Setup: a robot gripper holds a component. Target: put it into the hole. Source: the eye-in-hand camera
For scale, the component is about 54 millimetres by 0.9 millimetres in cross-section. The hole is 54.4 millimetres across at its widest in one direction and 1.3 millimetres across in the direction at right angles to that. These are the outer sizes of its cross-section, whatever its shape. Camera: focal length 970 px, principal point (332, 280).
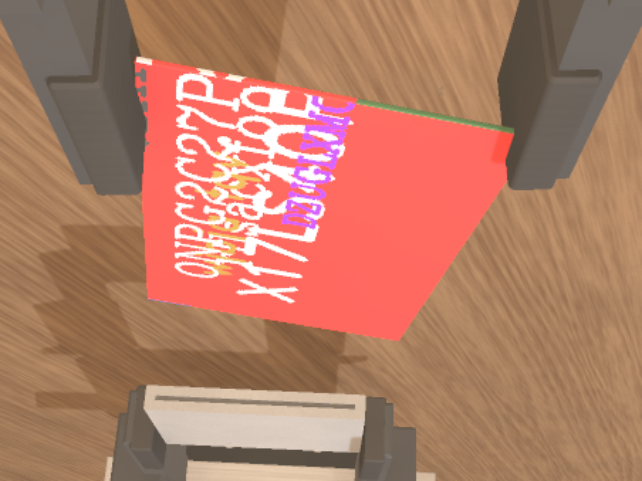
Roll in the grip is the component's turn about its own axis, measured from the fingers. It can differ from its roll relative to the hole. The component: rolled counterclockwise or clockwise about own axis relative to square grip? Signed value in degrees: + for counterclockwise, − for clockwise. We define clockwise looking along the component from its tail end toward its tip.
-8.0
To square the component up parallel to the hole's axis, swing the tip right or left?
right
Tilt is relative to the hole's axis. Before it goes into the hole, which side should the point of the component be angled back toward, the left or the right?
It should be angled back toward the right.
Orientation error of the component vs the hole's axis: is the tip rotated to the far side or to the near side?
far side
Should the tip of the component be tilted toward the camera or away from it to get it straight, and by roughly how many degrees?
Toward the camera, 2.2°
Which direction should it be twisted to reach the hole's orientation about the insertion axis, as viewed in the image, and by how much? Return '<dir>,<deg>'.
counterclockwise,4.3
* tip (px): (275, 318)
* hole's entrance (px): (255, 402)
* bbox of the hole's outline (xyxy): [158, 395, 351, 409]
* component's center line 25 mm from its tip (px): (288, 273)
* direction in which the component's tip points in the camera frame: [-0.15, 0.38, 0.91]
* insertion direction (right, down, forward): [-0.01, 0.39, 0.92]
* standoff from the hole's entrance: 62 mm
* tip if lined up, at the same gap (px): (235, 322)
